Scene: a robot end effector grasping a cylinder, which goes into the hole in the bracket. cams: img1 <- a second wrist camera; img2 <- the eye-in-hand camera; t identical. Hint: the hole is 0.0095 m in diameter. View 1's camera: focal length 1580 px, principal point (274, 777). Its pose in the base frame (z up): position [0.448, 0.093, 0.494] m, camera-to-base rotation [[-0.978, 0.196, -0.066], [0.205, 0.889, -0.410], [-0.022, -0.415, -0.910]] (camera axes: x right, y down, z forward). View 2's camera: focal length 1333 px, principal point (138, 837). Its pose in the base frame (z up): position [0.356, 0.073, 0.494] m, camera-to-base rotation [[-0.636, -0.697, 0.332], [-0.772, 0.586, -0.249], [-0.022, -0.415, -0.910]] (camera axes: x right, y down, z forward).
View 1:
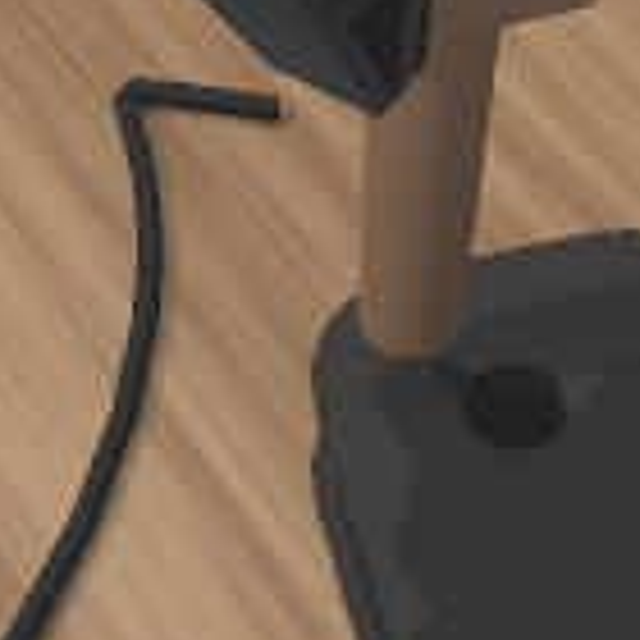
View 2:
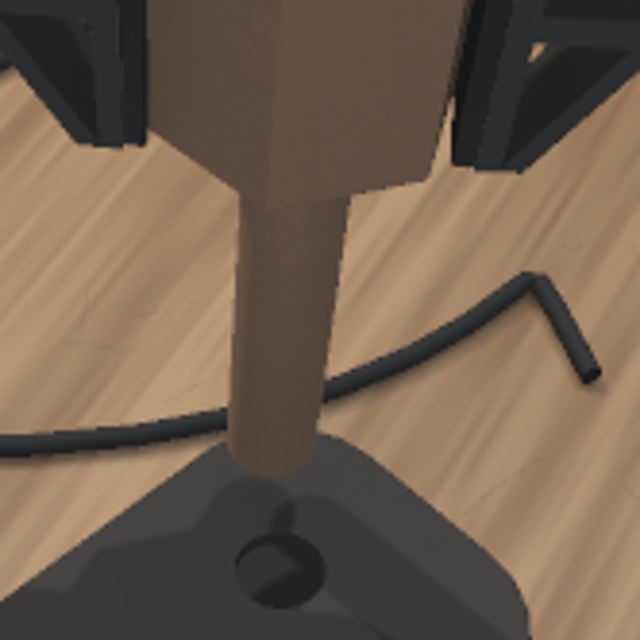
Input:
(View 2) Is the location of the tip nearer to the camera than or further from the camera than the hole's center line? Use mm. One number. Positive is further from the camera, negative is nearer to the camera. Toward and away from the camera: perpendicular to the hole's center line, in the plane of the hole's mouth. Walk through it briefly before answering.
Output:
View 2: tip at (270, 448), hole at (280, 570)
View 1: tip at (409, 324), hole at (514, 406)
Let g be the gap along the axis, d the offset away from view 2's camera, and s the offset to the right in view 2
s ≈ -2.4 mm
In view 2 it looks 11.9 mm out along the axis: 0.59 g + 0.81 d + 0.01 s = 11.9
In view 1 it looks -10.0 mm across the axis (right is positive): -0.92 d + 0.39 s = -10.0
Solving: g = 6.7 mm, d = 9.9 mm
So: 9.9

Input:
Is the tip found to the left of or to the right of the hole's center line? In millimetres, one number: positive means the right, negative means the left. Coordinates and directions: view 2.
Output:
-2.4
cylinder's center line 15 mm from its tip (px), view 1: (421, 192)
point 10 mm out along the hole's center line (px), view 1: (528, 331)
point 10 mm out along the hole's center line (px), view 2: (287, 507)
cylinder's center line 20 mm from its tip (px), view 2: (285, 293)
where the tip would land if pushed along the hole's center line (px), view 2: (265, 491)
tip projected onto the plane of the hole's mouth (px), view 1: (405, 374)

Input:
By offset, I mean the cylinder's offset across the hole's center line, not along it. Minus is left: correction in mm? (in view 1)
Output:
9.9 mm

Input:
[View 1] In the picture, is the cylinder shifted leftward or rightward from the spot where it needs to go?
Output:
It's shifted leftward.
